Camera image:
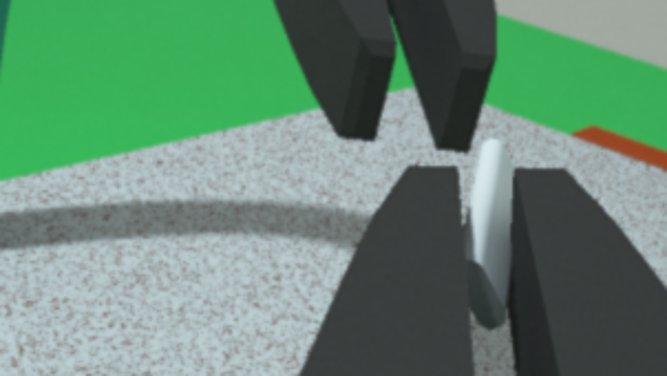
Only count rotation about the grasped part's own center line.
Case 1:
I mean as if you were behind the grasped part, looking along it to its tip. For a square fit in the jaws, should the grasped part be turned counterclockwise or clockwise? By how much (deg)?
Clockwise, 28 degrees

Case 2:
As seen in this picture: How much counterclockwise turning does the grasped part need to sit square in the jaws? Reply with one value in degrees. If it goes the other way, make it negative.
-28

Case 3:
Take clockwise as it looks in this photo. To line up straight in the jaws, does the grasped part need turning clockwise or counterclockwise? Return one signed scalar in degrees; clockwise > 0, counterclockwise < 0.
28
